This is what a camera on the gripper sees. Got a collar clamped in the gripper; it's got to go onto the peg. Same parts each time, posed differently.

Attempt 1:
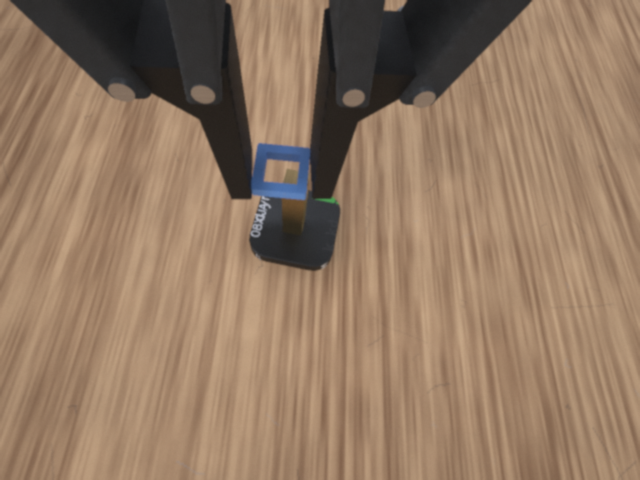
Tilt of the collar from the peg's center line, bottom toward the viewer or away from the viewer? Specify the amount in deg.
1 deg away
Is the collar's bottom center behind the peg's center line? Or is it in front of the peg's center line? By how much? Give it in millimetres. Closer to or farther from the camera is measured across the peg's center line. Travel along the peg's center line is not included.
4.9 mm in front
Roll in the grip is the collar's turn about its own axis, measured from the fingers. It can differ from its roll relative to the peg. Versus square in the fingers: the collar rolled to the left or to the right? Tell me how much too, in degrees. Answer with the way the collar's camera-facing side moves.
7 deg left

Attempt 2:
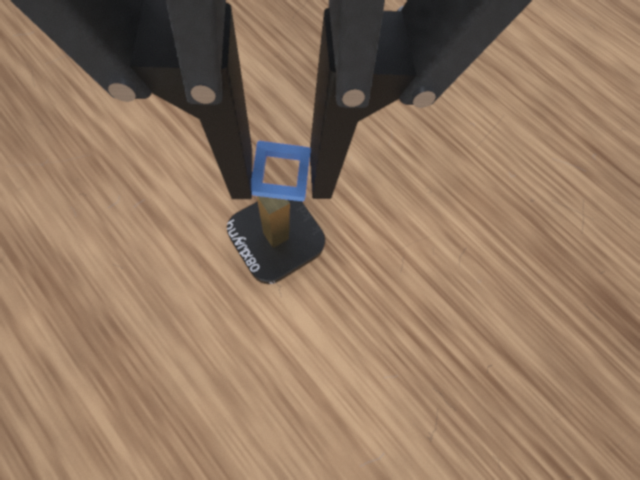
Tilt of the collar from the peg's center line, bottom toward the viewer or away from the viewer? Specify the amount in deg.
8 deg away
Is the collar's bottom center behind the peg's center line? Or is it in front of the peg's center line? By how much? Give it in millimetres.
2.0 mm behind
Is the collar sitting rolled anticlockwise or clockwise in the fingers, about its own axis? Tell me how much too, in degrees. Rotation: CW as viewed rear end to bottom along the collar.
8 deg clockwise

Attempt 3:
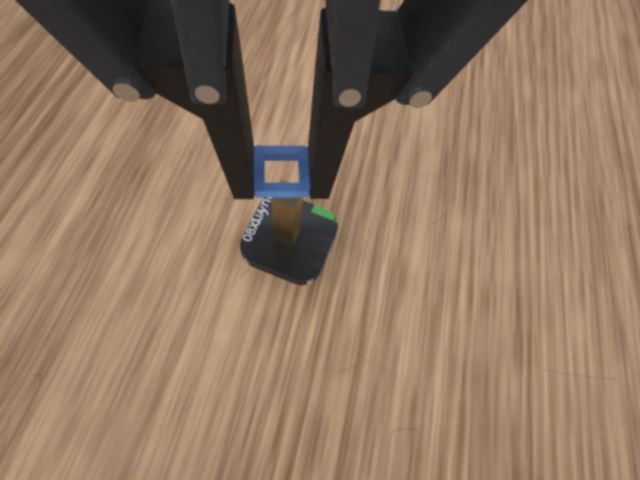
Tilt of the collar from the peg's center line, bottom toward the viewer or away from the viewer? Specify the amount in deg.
0 deg
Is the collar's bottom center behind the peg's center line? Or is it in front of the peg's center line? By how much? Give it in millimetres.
0.7 mm behind
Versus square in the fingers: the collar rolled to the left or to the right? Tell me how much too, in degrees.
0 deg

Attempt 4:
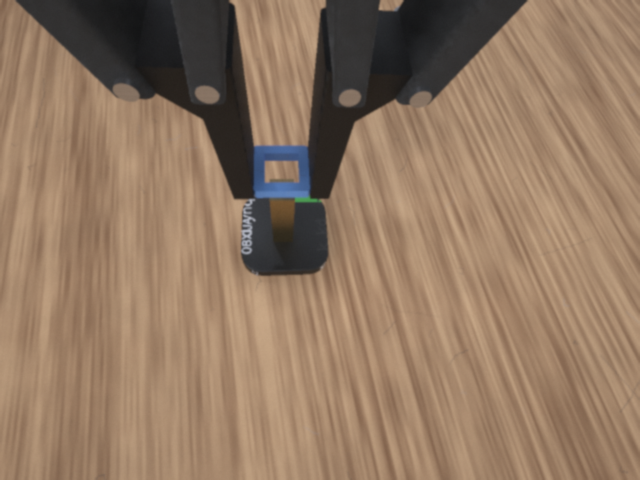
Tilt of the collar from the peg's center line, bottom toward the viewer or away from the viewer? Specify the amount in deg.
0 deg
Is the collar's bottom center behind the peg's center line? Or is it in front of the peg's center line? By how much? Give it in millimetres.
0.0 mm
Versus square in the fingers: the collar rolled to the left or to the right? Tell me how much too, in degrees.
0 deg

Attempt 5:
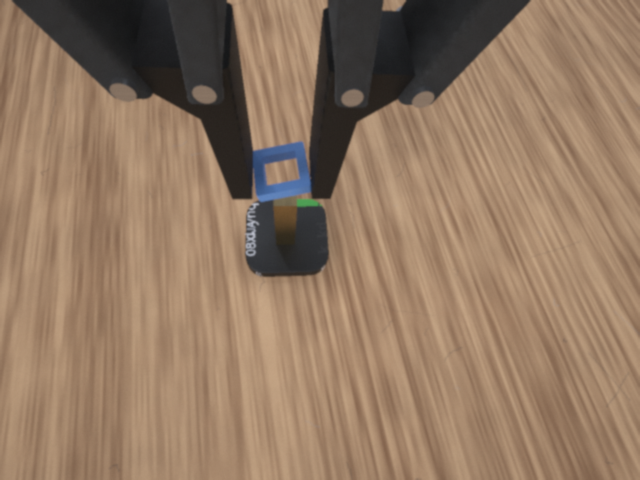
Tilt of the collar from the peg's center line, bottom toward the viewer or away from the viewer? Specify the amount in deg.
0 deg
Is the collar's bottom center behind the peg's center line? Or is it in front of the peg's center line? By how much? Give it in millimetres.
1.7 mm in front
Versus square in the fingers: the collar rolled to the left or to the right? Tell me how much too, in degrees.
6 deg right

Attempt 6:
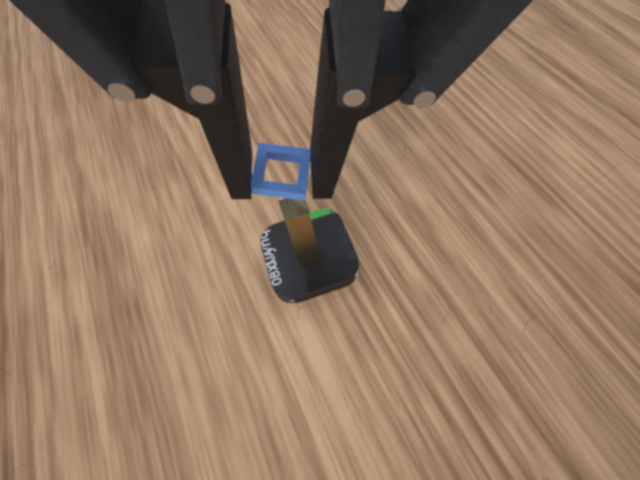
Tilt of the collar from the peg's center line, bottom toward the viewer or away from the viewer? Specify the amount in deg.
7 deg away
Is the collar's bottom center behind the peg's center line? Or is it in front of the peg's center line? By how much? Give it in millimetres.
7.7 mm behind
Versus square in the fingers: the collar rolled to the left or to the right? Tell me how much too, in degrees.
8 deg left
